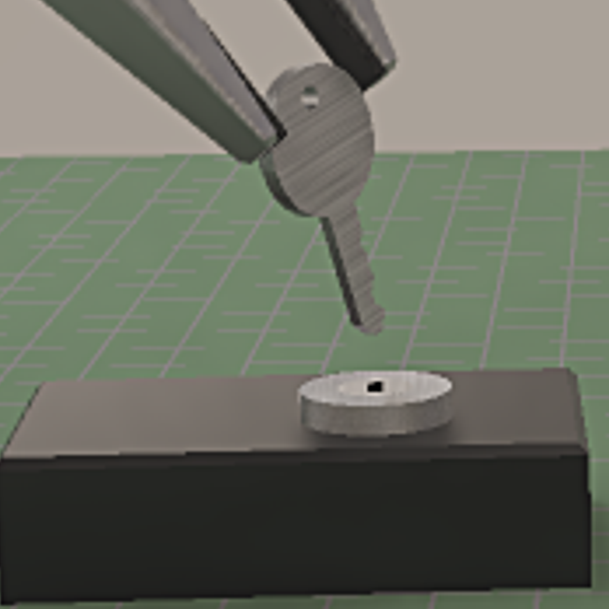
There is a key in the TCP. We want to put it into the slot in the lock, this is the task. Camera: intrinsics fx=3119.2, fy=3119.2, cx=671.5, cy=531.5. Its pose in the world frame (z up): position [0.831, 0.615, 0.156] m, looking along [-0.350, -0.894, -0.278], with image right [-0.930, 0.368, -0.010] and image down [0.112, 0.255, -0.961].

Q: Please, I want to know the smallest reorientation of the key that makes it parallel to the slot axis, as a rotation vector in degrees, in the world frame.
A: [4, -16, 0]

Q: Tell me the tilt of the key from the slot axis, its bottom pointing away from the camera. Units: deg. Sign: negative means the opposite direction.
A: 8

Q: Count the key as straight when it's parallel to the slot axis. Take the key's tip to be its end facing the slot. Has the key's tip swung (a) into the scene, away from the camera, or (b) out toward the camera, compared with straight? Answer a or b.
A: a

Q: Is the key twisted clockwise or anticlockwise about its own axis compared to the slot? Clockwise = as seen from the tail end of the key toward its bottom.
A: Clockwise

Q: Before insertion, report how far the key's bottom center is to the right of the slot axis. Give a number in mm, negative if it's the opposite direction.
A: 0.1

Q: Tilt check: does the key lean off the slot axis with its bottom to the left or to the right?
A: Right

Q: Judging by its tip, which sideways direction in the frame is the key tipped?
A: Right

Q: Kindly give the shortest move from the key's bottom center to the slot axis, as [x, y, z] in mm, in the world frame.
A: [0.1, 0.0, 0.0]
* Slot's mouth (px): (375, 387)
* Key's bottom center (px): (374, 332)
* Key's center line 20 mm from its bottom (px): (342, 226)
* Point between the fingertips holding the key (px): (324, 115)
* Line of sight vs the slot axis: 77°
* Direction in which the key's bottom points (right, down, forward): [0.23, 0.88, 0.42]
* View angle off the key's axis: 70°
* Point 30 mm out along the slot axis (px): (369, 216)
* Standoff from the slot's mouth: 9.8 mm
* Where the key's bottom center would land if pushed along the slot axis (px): (376, 387)
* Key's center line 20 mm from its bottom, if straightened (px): (370, 217)
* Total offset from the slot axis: 0.1 mm
